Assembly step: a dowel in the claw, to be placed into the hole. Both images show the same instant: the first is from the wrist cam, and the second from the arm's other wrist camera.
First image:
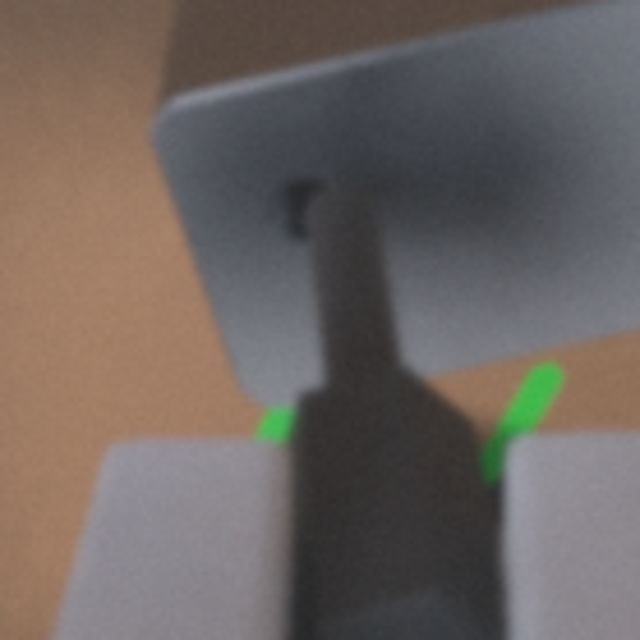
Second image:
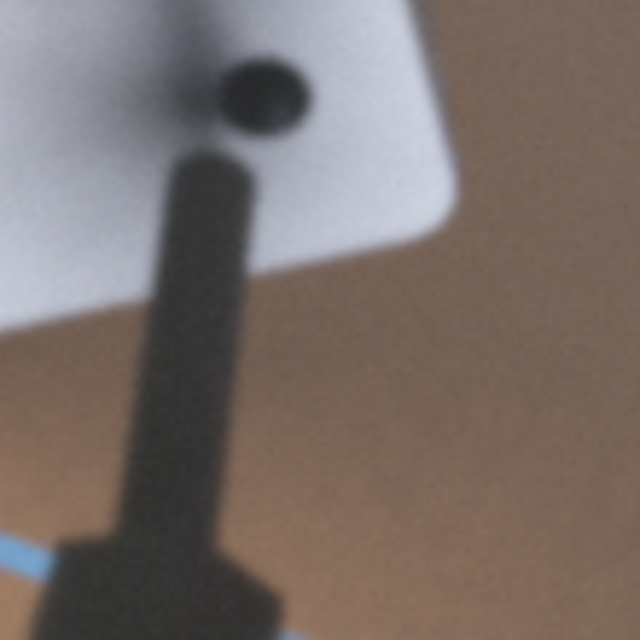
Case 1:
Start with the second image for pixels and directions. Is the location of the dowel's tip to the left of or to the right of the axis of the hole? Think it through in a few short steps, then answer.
Tip at (212, 184), hole at (263, 98)
Gap along the axis ≈ 4.4 mm
Pushed straight in, it lands at (211, 139)
Its miss has a component of 52.8 px left
Scale that way ≈ 17.53 px/mm
Offset = 52.8 / 17.53 = 3.0 mm
Answer: Left
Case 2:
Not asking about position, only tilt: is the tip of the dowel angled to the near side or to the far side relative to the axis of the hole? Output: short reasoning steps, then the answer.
If it were straight, the dowel would be seen about 35° from end-on
It's seen about 42° from end-on
Its back end leans 42 - 35 = 7° to the far side, so its tip points to the near side
Answer: Near side
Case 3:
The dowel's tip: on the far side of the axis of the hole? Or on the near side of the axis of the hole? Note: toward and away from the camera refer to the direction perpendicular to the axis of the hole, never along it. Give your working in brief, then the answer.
The second image: tip at (212, 184), hole at (263, 98)
The first image: tip at (342, 213), hole at (305, 210)
Let g be the gap along the axis, d the offset away from the second image's camera, and s the offset to the right in the second image
s ≈ -3.0 mm
In the second image it looks 4.7 mm out along the axis: 0.55 g + 0.84 d + 0.01 s = 4.7
In the first image it looks 0.1 mm out along the axis: 0.58 g - 0.81 d + 0.08 s = 0.1
Solving: g = 4.4 mm, d = 2.7 mm
Answer: Far side
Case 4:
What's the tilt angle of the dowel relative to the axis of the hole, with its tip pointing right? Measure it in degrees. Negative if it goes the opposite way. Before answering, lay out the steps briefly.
Tip at (212, 184)
30 mm back along its center line: (155, 613)
If it were straight, that would be at (215, 560)
The difference has a component of 62.5 px left
At about 21.39 px/mm, that's 62.5 / 21.39 = 2.9 mm
Its back end leans asin(2.9 / 30) = 6° that way, so its tip points right
Answer: 6
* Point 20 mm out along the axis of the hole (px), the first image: (291, 385)
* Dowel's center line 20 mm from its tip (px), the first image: (362, 362)
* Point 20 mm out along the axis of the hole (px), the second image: (272, 317)
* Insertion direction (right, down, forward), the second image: [0.00, -0.42, 0.91]
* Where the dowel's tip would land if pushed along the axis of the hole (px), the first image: (344, 179)
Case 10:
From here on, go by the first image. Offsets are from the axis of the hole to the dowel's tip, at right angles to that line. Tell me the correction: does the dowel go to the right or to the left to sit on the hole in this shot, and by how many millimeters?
To the left, 2.8 millimeters
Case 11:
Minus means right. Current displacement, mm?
-2.8 mm
